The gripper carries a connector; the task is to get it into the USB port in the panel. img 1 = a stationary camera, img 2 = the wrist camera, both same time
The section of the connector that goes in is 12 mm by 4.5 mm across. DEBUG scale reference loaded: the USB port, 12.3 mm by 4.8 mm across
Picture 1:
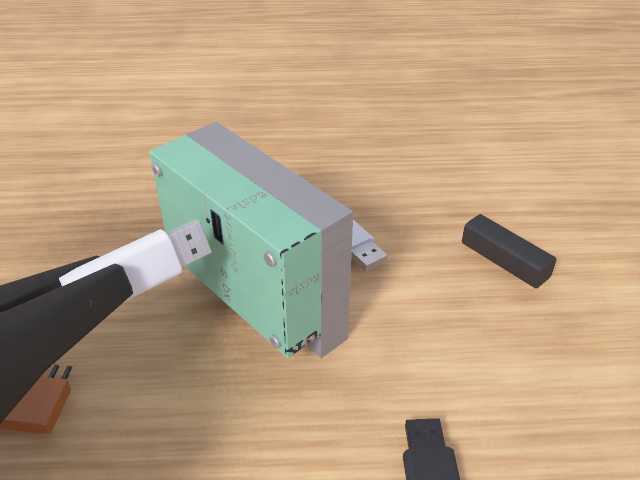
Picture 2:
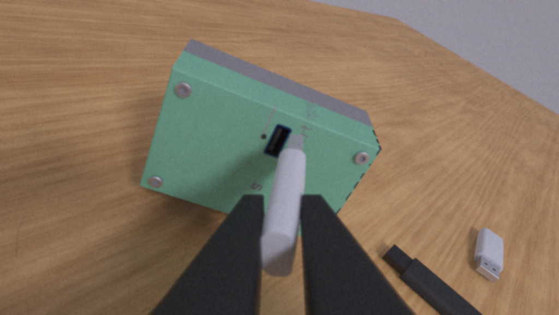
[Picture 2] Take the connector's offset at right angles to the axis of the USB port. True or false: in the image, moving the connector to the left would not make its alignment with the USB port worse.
True
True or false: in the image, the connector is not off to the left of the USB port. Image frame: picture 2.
True
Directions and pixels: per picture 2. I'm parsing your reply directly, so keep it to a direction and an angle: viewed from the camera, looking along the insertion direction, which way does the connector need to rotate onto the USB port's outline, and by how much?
clockwise 23°
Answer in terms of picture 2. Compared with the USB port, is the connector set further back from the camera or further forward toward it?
Further forward
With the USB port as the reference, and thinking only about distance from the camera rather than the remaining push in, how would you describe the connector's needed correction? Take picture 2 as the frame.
Further from the camera
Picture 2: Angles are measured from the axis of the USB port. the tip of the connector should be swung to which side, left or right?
left
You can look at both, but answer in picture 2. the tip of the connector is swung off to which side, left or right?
right
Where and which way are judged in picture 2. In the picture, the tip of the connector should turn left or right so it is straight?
left
